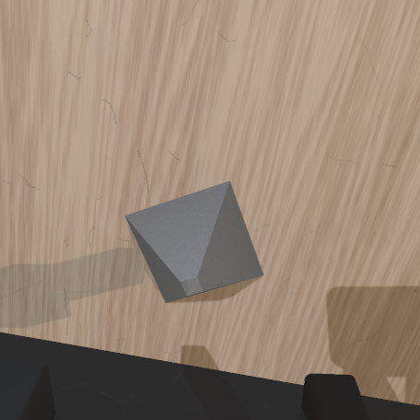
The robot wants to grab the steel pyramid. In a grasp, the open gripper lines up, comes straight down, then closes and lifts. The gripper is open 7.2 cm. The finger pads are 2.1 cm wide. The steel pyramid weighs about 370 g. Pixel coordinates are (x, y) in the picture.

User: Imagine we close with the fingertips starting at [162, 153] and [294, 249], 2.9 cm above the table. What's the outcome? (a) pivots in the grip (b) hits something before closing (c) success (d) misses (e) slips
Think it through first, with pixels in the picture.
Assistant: Way in: clear.
Between the pads: nothing. They close 1.5 cm to the side of it.
Answer: d
